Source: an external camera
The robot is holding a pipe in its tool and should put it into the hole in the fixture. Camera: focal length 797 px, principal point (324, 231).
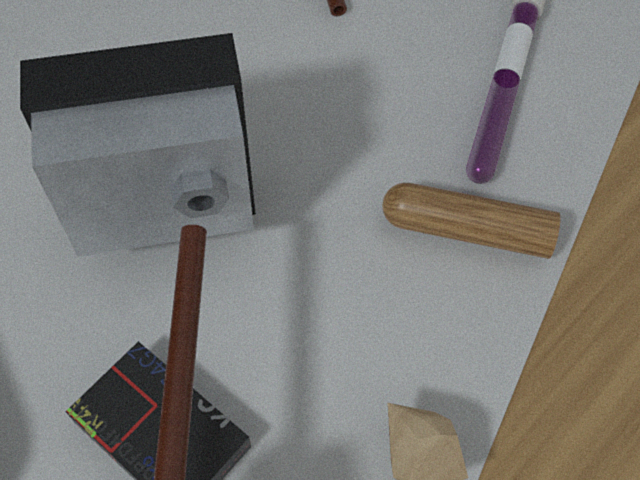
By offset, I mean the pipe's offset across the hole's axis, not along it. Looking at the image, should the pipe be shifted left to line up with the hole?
No
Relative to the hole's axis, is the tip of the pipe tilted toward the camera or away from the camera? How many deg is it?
1° toward
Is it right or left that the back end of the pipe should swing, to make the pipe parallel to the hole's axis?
right
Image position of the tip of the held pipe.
(193, 230)
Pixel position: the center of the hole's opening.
(201, 203)
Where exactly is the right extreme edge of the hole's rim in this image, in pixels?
(215, 201)
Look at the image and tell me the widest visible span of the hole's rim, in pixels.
28
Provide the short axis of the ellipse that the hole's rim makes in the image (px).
15
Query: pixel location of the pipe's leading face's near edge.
(192, 224)
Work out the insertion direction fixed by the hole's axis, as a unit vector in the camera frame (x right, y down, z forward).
[-0.19, -0.84, 0.50]
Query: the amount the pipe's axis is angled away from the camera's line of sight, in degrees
60
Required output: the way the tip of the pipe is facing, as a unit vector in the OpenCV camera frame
[0.00, -0.86, 0.51]
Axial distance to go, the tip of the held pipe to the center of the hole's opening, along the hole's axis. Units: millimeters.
8.8 mm
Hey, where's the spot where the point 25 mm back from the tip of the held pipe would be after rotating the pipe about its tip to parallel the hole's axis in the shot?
(205, 314)
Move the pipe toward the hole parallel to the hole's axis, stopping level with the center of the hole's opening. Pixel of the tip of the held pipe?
(190, 203)
